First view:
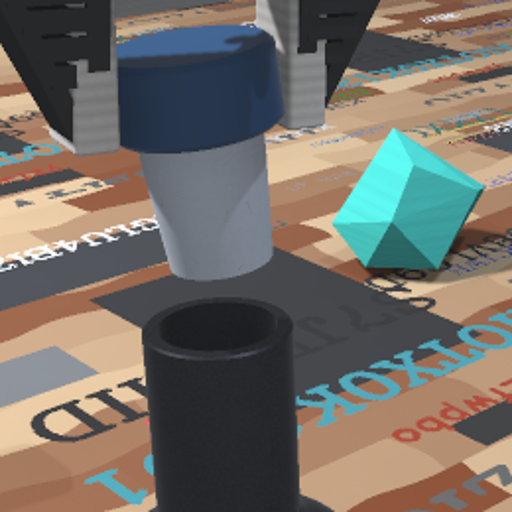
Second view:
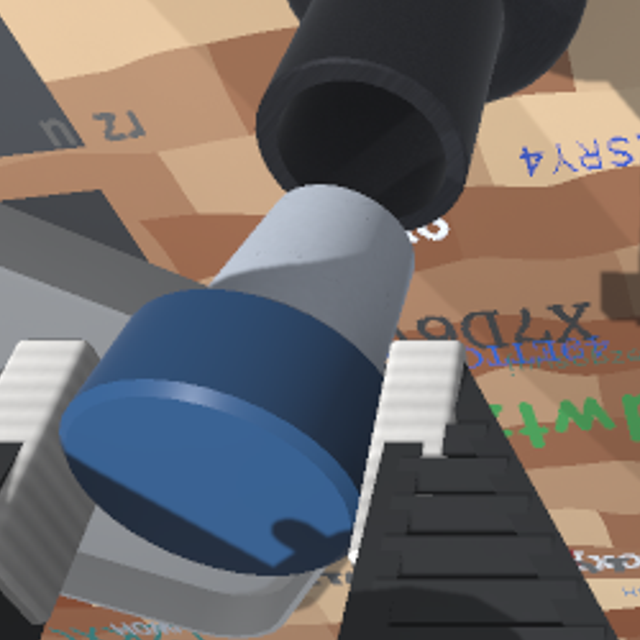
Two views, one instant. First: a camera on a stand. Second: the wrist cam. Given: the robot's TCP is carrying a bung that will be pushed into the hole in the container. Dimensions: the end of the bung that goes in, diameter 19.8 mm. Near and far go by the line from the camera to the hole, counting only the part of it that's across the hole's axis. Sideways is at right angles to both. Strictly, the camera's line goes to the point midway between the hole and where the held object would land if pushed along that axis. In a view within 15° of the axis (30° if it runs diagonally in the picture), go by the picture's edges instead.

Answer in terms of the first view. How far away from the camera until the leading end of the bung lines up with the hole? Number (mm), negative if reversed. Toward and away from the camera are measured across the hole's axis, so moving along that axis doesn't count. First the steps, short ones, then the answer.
The first view: tip at (221, 259), hole at (217, 325)
The second view: tip at (342, 246), hole at (362, 154)
Let g be the gap along the axis, d the offset away from the first view's camera, and s the offset to the right in the first view
s ≈ 1.4 mm
In the first view it looks 10.8 mm out along the axis: 0.91 g + 0.41 d = 10.8
In the second view it looks 10.6 mm out along the axis: 0.63 g - 0.78 d - 0.02 s = 10.6
Solving: g = 13.2 mm, d = -3.0 mm
Answer: 3.0
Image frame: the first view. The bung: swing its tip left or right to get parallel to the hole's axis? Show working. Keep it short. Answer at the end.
Tip at (221, 259)
30 mm back along its center line: (191, 82)
If it were straight, that would be at (210, 80)
The difference has a component of 19.7 px left
At about 6.49 px/mm, that's 19.7 / 6.49 = 3.0 mm
Its back end leans asin(3.0 / 30) = 6° that way, so its tip points right
Answer: Left
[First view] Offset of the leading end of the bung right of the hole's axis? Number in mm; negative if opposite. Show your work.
Tip at (221, 259), hole at (217, 325)
Gap along the axis ≈ 13.2 mm
Pushed straight in, it lands at (226, 332)
Its miss has a component of 8.1 px right
Scale that way ≈ 5.96 px/mm
Offset = 8.1 / 5.96 = 1.4 mm
Answer: 1.4
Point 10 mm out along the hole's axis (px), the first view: (214, 271)
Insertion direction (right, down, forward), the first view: [0.00, 0.92, 0.39]
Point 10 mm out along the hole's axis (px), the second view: (343, 206)
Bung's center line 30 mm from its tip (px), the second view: (236, 445)
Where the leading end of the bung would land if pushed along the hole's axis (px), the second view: (367, 176)
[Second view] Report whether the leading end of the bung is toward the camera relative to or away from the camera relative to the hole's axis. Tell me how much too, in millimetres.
Away, 2.9 mm
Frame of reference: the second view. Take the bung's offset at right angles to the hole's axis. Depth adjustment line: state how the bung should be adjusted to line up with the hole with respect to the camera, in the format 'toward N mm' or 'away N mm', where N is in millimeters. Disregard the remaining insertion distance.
toward 2.9 mm
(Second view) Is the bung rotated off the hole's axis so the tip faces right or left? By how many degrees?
Right, 6°
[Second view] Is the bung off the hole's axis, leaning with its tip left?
No
